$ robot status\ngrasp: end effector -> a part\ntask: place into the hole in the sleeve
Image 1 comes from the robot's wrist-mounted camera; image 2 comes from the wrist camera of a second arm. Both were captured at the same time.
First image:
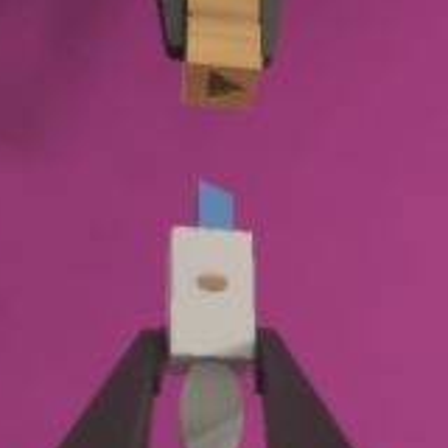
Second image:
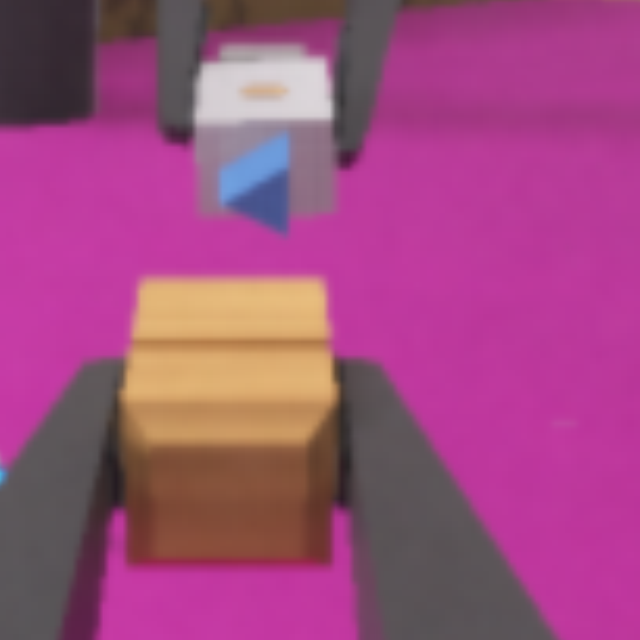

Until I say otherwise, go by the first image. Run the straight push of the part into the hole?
No. Move the part 2.3 mm right and 3.8 mm away from the camera. Then slide it straight in.
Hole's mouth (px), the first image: (220, 87)
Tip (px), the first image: (208, 192)
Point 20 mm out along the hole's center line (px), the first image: (220, 173)
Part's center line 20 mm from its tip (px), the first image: (208, 292)
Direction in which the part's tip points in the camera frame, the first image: [-0.01, -0.91, 0.41]
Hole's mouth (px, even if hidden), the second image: (232, 354)
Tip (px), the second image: (266, 203)
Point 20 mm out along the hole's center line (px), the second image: (234, 263)
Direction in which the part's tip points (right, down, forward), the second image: [0.00, 0.37, -0.93]
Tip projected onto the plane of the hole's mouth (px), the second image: (268, 314)
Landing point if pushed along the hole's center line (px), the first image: (208, 74)
